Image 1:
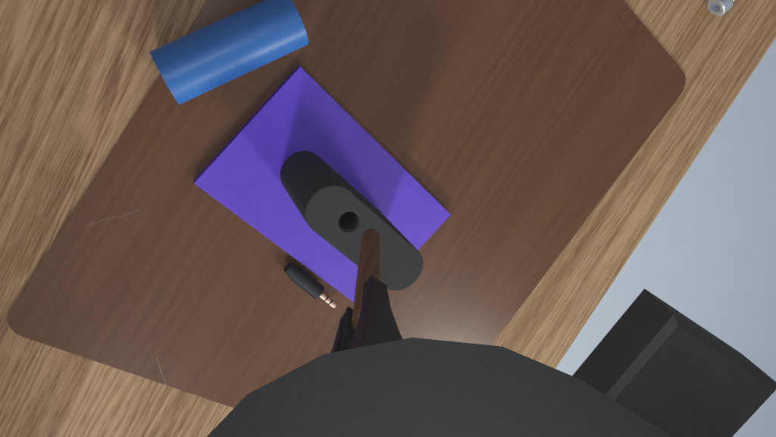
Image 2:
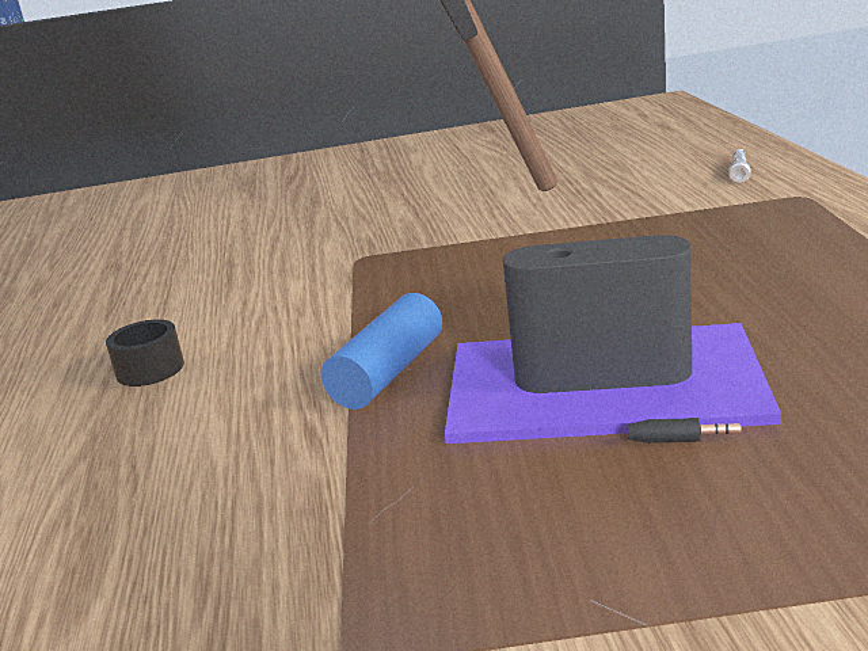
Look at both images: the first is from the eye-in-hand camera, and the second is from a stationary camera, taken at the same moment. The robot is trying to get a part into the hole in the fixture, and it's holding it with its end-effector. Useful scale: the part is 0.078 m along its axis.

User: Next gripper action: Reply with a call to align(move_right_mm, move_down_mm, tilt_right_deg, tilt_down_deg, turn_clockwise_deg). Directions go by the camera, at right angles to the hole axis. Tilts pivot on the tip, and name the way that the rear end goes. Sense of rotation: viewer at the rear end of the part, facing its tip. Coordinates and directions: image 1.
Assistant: align(-1.1, 3.3, 20, 8, 0)
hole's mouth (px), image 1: (349, 221)
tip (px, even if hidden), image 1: (371, 237)
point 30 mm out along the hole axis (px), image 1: (372, 250)
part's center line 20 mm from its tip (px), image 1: (370, 253)
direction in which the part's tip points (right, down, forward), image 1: [-0.01, -0.26, 0.96]
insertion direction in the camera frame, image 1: [-0.36, -0.37, 0.86]
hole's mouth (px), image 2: (558, 252)
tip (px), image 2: (549, 186)
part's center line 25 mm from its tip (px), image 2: (520, 129)
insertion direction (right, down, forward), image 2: [0.12, 0.90, 0.42]
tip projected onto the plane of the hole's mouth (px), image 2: (554, 250)
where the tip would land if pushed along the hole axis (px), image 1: (351, 214)
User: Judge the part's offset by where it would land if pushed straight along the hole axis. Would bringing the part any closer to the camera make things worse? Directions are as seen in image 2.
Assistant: No
